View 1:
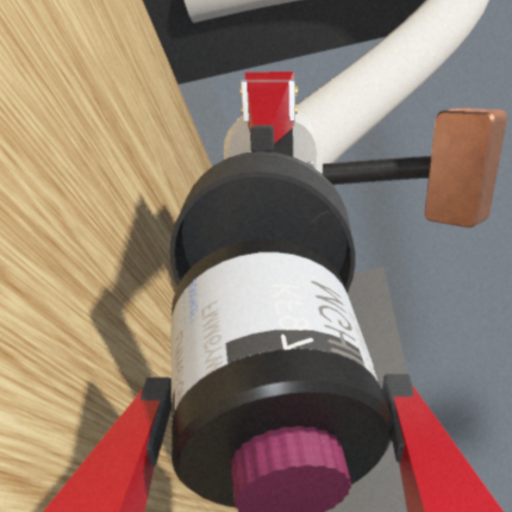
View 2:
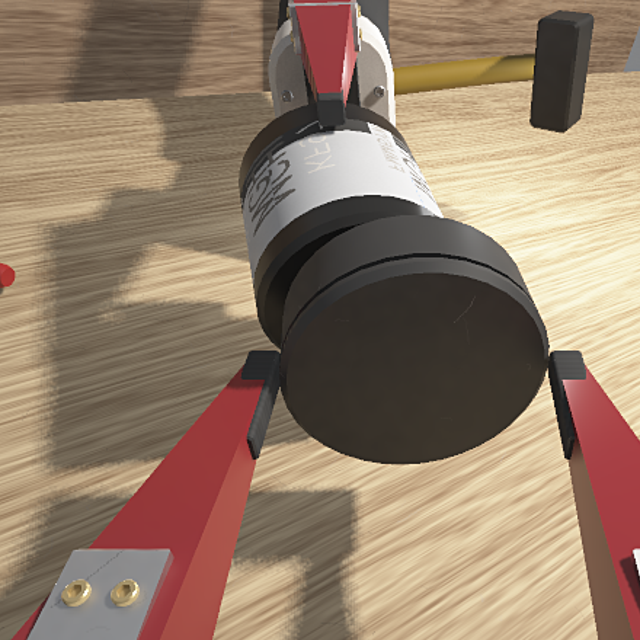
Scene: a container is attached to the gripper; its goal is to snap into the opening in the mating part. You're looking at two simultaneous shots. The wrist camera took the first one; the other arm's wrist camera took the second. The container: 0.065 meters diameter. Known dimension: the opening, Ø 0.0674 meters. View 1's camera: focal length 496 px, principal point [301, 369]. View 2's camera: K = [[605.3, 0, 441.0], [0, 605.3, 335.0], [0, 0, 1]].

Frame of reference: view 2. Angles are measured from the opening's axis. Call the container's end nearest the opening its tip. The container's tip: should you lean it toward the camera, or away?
toward

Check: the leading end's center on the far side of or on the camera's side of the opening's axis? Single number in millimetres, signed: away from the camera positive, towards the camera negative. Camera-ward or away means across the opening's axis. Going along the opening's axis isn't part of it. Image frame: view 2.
0.4

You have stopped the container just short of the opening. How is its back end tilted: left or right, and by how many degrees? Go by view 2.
Left, 7.6°

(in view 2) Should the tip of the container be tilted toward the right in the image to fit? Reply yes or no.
no

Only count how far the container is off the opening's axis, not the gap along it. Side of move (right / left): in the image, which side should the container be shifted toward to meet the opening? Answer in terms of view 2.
Right
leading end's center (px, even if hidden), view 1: [260, 310]
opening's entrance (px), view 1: [263, 265]
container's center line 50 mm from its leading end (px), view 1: [279, 416]
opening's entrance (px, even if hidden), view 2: [408, 324]
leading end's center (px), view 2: [367, 303]
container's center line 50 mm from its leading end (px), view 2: [336, 207]
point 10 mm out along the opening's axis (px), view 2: [404, 304]
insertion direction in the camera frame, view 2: [0.16, 0.63, -0.76]
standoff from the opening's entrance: 13.8 mm
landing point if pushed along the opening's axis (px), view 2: [370, 331]
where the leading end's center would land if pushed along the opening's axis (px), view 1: [262, 291]

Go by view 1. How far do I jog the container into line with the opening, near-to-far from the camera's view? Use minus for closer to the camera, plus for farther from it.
-11.3 mm

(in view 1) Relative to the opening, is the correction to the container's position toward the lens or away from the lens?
Toward the lens
